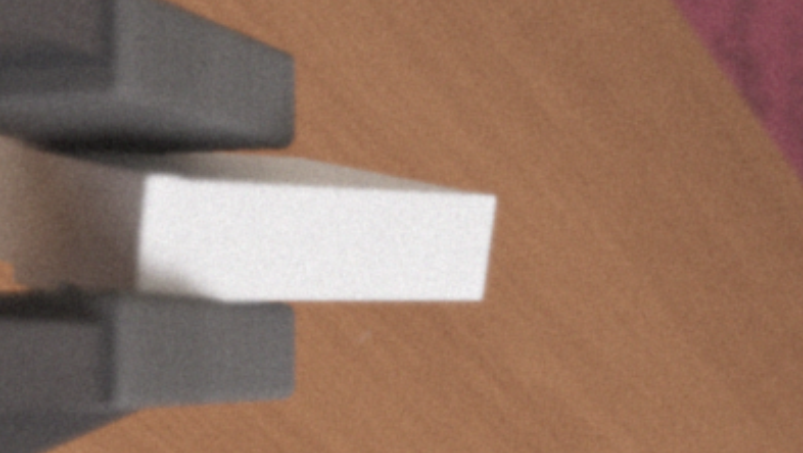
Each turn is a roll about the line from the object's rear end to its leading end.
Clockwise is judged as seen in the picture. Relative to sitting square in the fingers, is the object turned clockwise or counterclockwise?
clockwise

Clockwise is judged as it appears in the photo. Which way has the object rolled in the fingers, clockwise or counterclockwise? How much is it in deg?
12 degrees clockwise
